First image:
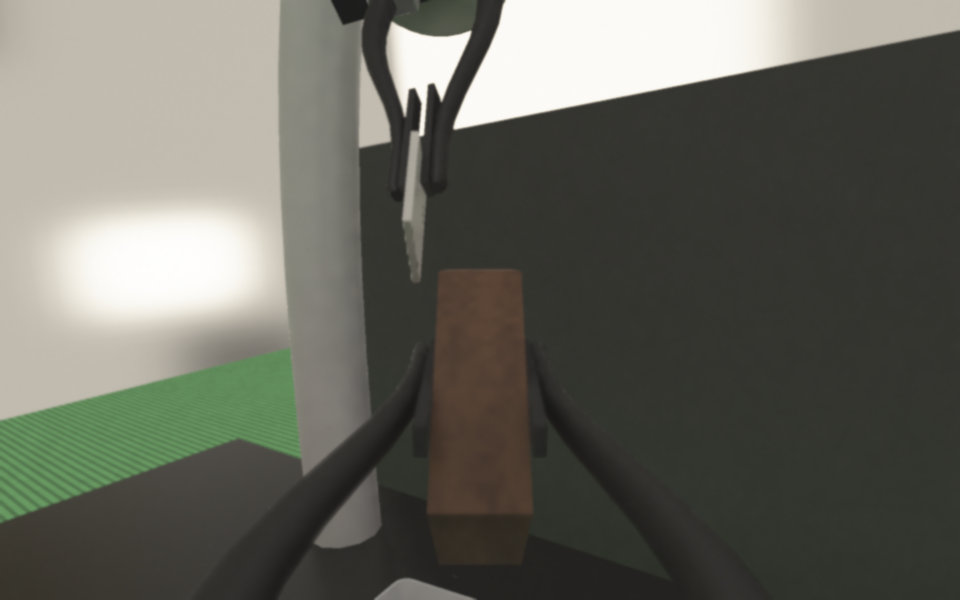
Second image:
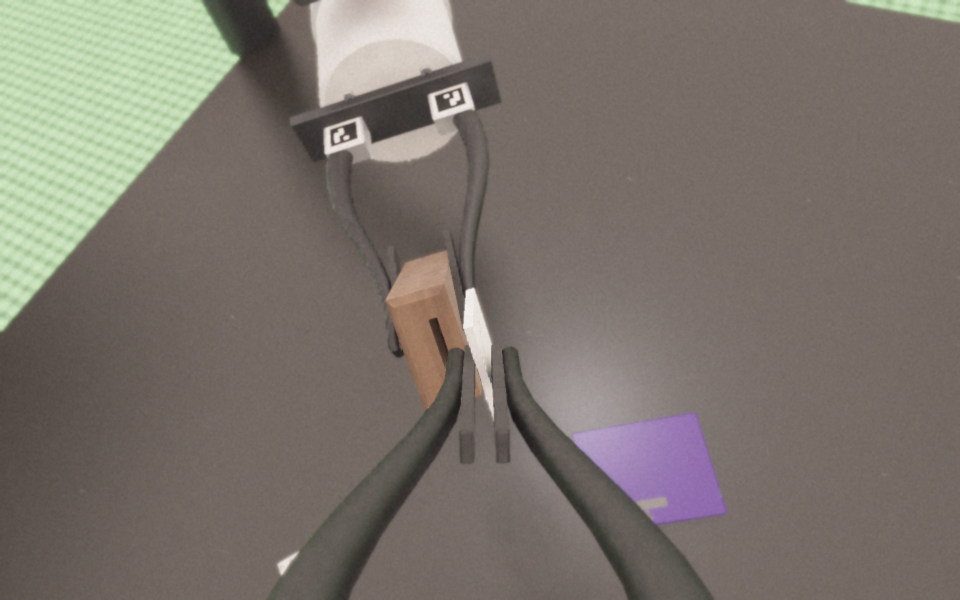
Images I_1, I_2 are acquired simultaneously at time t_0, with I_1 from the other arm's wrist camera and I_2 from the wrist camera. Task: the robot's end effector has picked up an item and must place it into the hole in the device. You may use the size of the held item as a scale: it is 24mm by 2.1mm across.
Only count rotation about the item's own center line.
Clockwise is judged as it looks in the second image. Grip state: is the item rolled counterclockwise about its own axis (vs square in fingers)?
Yes

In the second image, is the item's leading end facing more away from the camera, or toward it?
Away
